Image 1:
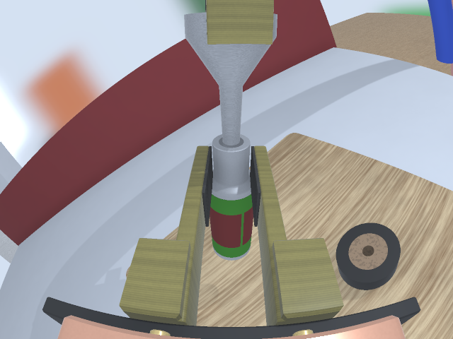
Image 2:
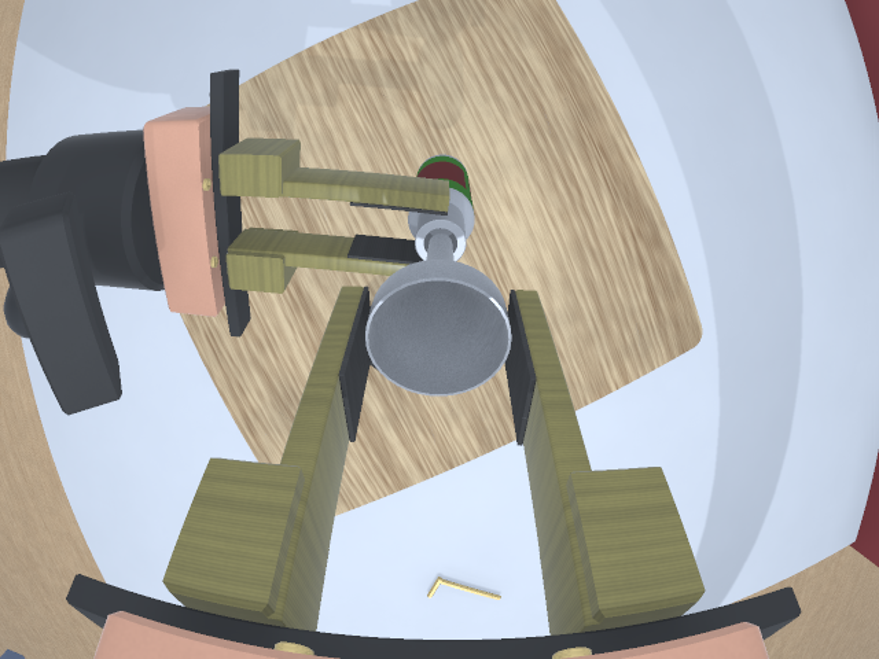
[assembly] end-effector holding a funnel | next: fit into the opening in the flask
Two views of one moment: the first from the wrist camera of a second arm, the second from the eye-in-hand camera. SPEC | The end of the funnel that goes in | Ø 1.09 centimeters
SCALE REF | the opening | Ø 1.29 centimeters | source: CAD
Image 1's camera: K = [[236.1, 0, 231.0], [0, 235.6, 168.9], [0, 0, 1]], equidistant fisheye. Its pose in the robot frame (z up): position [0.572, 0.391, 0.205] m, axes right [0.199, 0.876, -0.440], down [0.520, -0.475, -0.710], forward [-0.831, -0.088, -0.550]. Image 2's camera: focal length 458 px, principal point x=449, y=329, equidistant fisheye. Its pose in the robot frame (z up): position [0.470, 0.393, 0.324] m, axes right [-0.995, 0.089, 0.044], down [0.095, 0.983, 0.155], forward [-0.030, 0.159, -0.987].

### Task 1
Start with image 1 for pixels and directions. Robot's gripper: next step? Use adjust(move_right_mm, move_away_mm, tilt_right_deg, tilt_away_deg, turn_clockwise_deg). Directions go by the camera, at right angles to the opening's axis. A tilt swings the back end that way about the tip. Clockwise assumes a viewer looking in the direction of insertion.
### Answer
adjust(0.0, 0.0, 0, 0, 0)
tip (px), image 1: x=231, y=141
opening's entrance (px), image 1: x=231, y=141
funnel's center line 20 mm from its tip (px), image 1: x=231, y=104
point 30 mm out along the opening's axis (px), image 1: x=231, y=84
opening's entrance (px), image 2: x=440, y=243
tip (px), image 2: x=440, y=244
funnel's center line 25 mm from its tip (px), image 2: x=439, y=274
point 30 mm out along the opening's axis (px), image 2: x=439, y=281
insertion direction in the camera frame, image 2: [-0.01, -0.57, 0.82]
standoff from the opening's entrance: 0 mm
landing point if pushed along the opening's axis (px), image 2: x=440, y=243
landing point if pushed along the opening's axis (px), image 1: x=231, y=141
